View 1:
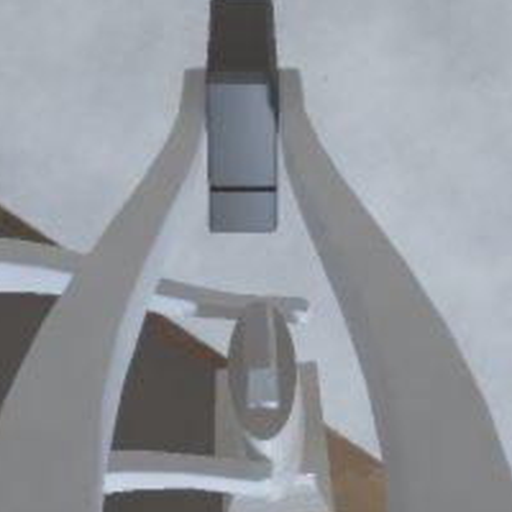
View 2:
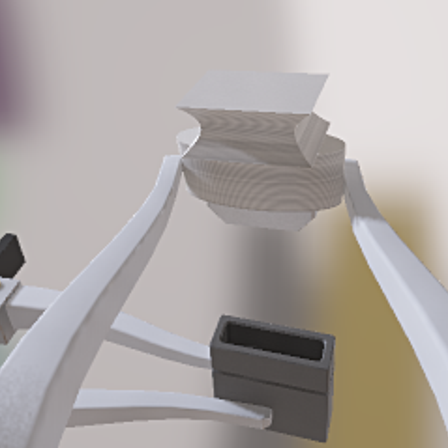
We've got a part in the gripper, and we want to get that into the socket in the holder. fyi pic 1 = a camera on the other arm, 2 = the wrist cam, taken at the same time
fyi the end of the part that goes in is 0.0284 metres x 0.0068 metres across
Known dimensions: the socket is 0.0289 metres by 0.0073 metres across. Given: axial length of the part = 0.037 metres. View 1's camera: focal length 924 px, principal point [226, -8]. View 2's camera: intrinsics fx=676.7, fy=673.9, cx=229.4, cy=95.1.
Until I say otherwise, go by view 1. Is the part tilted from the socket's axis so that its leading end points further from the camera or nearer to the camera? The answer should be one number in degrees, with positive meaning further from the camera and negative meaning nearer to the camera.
3.4

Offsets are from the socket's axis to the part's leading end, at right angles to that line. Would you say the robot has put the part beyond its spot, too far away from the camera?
No

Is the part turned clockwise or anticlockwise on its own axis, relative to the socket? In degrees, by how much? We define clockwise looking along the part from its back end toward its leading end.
Clockwise, 0.9 degrees

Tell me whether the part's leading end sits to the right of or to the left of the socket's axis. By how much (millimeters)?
Right, 3 mm

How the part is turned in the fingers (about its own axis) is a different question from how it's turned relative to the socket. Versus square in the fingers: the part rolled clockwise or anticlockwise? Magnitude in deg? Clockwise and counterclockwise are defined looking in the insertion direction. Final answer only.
Clockwise, 14.5 degrees
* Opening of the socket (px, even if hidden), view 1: [242, 177]
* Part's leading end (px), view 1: [257, 334]
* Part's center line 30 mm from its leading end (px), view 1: [271, 437]
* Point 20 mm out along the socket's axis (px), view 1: [243, 255]
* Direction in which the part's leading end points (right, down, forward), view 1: [-0.12, -0.92, -0.37]
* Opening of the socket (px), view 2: [272, 340]
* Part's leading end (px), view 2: [263, 222]
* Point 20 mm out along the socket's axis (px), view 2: [271, 288]
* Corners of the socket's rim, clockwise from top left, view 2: [226, 321], [325, 340], [321, 360], [219, 340]
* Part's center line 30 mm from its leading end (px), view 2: [256, 117]
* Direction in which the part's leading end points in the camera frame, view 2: [0.08, 0.92, 0.38]
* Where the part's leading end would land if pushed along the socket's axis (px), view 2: [267, 330]
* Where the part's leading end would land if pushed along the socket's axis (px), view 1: [257, 183]

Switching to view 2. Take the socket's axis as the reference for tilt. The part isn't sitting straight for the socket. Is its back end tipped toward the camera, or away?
Away

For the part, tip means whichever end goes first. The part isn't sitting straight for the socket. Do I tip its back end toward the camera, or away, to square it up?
Toward

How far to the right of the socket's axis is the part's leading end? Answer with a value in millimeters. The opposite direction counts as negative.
-1

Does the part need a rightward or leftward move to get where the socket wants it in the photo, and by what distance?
Rightward, 1 mm
